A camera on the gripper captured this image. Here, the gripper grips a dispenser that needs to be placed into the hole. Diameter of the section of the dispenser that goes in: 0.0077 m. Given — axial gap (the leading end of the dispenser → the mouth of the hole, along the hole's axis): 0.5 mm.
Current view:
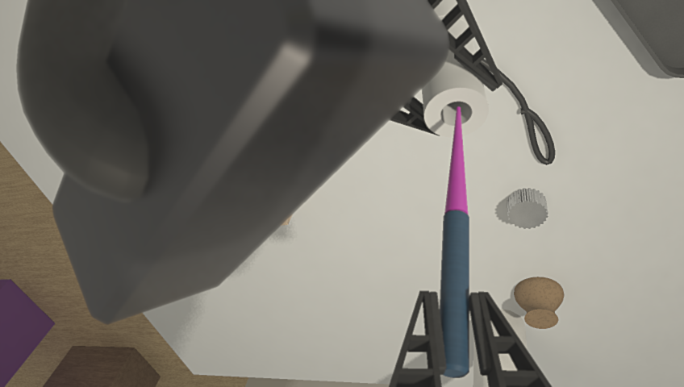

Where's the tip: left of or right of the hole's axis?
right
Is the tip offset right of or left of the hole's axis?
right
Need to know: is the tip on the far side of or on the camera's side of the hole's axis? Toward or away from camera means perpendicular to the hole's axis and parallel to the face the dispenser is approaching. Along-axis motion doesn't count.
camera's side
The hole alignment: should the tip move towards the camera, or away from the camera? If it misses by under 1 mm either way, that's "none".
away
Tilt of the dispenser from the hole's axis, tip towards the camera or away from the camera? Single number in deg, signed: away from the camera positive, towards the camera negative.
-1
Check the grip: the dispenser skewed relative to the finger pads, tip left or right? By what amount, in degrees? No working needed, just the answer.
8° right
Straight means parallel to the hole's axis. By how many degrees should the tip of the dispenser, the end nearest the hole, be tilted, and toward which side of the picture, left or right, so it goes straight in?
7° to the left
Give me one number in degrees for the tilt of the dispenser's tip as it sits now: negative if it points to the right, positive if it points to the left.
-7°
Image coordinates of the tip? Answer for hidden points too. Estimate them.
[458, 108]
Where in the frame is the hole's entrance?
[456, 113]
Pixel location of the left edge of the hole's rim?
[440, 116]
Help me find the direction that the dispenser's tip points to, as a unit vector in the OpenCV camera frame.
[0.16, -0.78, 0.61]
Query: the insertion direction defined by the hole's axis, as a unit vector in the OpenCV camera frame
[0.05, -0.75, 0.66]
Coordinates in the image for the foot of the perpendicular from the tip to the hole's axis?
[456, 114]
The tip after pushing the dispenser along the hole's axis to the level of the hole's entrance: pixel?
[458, 107]
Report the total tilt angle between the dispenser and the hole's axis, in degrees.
7
